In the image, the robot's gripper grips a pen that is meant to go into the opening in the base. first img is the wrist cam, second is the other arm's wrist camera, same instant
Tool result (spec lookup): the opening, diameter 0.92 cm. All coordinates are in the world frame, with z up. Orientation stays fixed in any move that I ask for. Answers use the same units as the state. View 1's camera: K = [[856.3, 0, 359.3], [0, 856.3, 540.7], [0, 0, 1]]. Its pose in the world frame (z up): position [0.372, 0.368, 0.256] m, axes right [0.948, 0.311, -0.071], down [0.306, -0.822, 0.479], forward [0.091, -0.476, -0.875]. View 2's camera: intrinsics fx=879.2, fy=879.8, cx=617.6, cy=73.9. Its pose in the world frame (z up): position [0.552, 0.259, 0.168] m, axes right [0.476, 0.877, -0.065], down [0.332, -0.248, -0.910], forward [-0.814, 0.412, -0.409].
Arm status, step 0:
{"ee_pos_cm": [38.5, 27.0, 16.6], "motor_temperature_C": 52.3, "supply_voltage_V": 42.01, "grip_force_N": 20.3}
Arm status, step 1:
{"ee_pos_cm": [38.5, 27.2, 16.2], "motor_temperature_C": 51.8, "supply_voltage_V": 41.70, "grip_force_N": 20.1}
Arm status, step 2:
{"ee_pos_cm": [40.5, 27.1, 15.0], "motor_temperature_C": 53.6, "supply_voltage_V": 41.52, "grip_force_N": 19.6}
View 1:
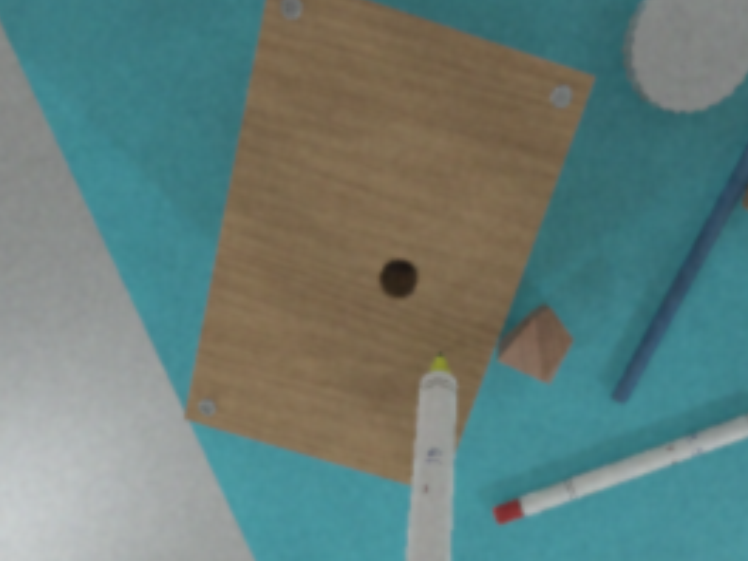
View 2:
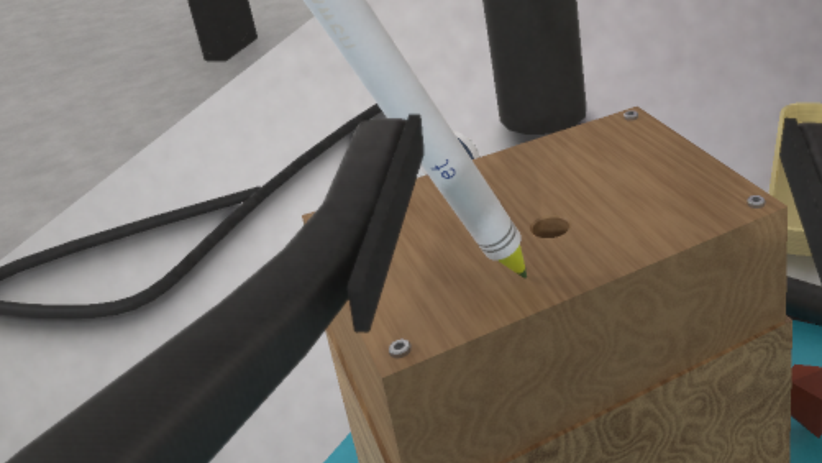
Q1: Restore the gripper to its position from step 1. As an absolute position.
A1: [38.5, 27.2, 16.2]

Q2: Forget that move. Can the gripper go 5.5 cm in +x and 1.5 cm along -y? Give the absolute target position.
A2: [46.0, 25.6, 15.0]
